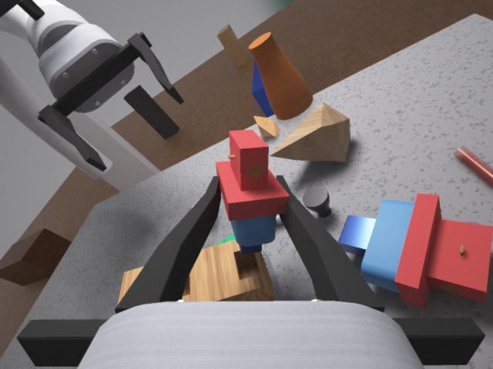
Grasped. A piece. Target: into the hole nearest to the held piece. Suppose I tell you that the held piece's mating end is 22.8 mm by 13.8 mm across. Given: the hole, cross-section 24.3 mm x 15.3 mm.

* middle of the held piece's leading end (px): [247, 242]
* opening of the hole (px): [246, 262]
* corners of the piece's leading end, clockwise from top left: [235, 234], [253, 232], [261, 251], [241, 254]
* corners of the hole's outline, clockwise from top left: [233, 252], [252, 246], [260, 273], [239, 280]
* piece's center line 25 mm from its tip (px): [247, 212]
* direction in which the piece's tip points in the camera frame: [0.01, 0.90, 0.44]
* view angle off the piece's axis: 51°
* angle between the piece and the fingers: 90°
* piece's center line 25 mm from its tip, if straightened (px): [241, 218]
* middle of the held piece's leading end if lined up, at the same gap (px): [242, 248]
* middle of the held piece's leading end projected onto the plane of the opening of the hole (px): [251, 257]
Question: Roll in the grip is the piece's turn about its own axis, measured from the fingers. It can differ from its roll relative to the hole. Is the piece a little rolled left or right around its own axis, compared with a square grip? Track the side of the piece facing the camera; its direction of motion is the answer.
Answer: right
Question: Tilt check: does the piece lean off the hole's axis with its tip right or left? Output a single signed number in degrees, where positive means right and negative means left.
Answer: -12
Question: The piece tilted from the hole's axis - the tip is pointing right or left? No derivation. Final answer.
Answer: left
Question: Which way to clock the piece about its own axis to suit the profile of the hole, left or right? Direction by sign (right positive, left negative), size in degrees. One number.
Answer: -1
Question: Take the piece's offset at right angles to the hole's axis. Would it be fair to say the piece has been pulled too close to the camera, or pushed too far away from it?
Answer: pushed
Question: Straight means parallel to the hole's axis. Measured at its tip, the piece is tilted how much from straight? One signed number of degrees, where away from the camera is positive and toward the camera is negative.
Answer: -10°
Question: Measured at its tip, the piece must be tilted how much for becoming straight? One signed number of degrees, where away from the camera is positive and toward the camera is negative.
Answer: +10°
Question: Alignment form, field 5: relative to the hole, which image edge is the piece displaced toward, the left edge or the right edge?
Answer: Right edge
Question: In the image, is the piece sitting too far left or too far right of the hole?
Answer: Right
